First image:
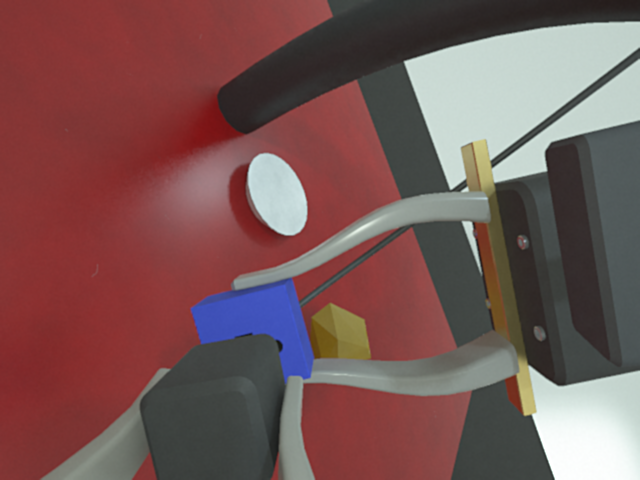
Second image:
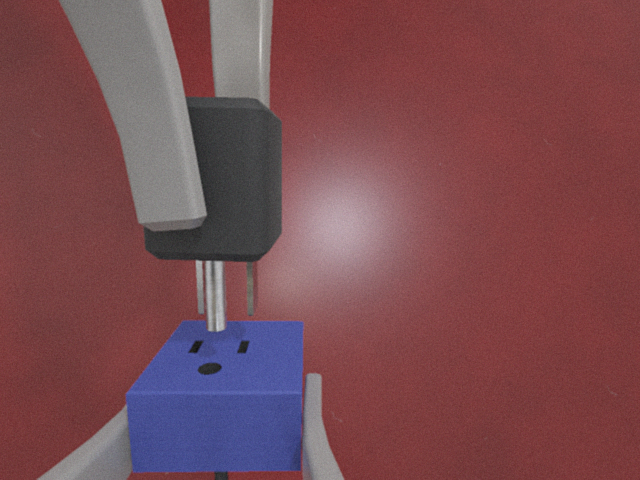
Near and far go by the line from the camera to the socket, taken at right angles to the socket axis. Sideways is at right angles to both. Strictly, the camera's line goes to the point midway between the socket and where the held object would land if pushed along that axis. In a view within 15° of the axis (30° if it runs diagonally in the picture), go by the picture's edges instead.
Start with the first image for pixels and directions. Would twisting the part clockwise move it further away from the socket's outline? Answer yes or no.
Yes

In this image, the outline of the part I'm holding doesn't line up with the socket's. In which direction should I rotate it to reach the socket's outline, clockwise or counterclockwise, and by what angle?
Counterclockwise, 4°.

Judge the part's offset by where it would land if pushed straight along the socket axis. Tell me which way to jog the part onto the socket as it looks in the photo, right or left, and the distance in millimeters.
Right, 1.6 millimeters

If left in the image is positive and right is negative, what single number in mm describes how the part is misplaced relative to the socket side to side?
+1.6 mm

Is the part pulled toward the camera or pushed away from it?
pulled

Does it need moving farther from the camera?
Yes.

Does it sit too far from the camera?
No.
